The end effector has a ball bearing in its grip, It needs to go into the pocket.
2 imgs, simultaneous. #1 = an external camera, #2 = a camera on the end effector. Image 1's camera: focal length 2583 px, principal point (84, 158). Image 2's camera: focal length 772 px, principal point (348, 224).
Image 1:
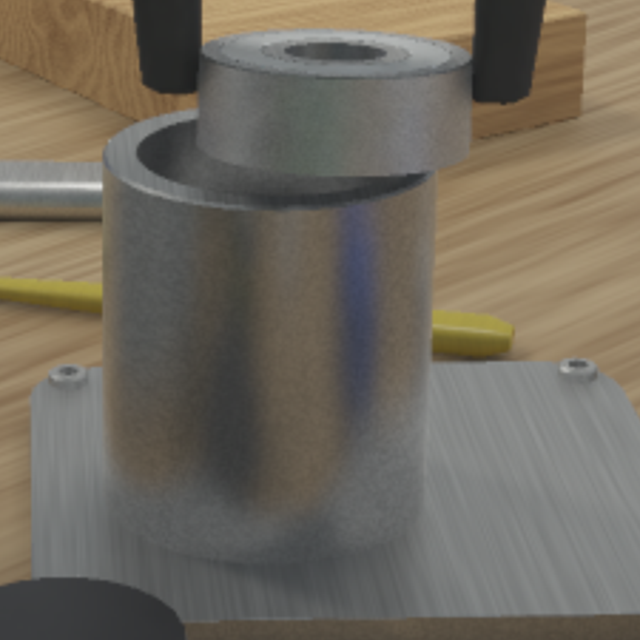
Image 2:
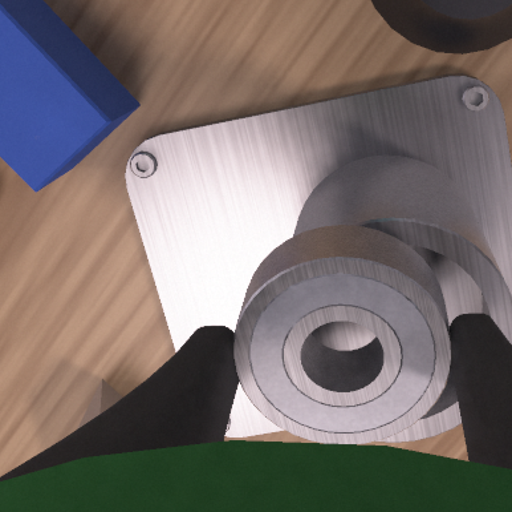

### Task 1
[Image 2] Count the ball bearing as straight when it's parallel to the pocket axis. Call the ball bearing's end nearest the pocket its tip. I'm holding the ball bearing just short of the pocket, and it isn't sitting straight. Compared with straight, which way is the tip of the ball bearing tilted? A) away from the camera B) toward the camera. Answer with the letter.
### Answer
B

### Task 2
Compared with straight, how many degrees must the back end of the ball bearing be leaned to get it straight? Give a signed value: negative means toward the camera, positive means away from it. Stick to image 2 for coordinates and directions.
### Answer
-6°

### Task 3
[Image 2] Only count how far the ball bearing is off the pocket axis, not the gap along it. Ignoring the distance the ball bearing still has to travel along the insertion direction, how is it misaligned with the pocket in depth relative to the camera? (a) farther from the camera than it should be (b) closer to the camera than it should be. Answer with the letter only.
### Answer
b

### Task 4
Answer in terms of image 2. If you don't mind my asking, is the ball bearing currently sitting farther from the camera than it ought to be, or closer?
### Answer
closer

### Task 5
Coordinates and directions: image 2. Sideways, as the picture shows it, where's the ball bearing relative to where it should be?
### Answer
Too far left

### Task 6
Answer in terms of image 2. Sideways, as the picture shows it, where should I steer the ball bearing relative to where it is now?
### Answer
Further right
